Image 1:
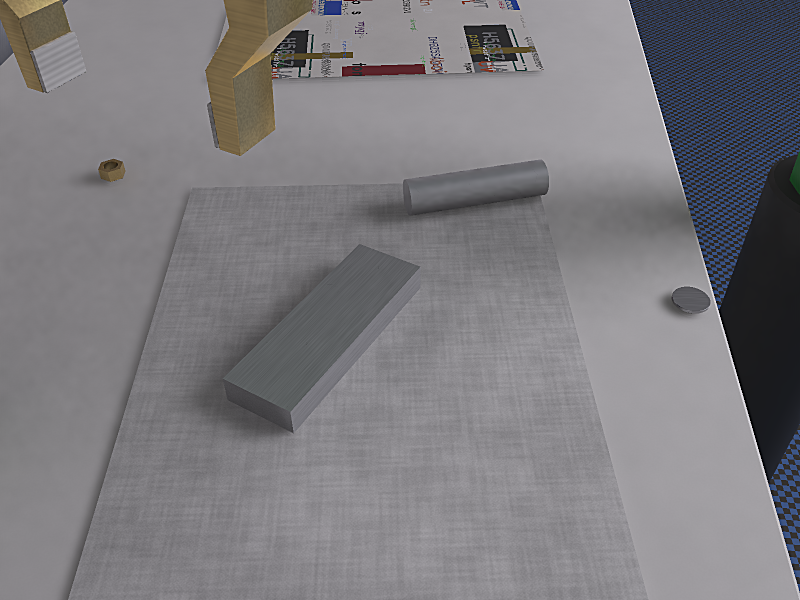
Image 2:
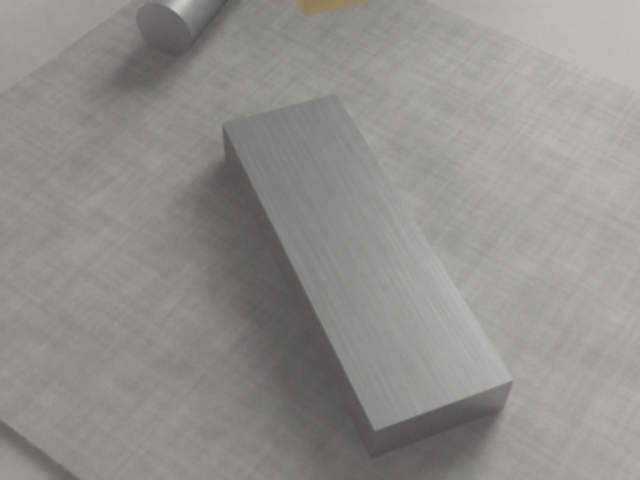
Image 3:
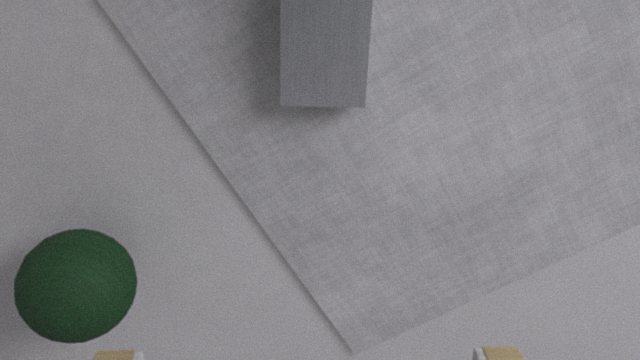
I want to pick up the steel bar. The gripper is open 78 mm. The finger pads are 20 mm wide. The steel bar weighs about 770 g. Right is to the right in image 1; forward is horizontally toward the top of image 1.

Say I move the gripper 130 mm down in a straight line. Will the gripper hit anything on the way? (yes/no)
no
